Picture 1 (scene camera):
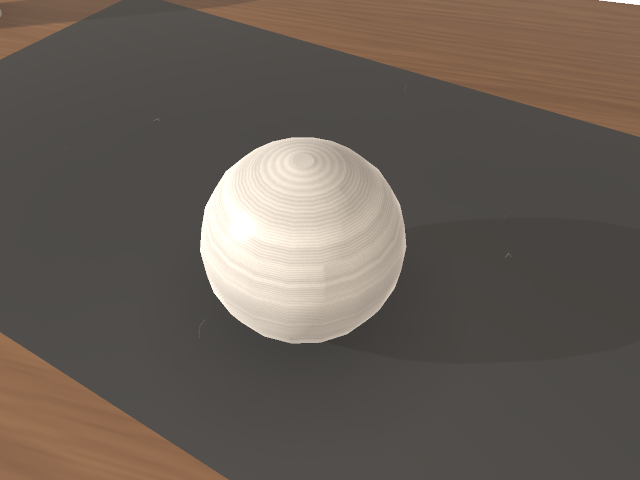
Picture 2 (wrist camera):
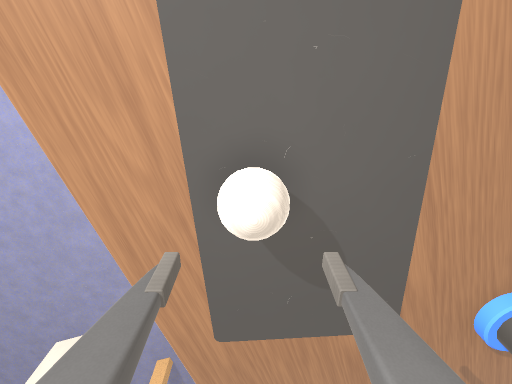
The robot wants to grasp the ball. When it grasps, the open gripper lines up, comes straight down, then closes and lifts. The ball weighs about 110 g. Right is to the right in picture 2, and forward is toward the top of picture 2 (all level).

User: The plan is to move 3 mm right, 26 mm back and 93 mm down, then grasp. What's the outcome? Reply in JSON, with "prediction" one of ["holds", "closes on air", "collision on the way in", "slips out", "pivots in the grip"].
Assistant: {"prediction": "slips out"}

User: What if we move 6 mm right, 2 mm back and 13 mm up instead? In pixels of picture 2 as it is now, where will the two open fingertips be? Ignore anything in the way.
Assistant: (186, 280) and (341, 279)

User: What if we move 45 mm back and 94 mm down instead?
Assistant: (212, 236) and (292, 236)
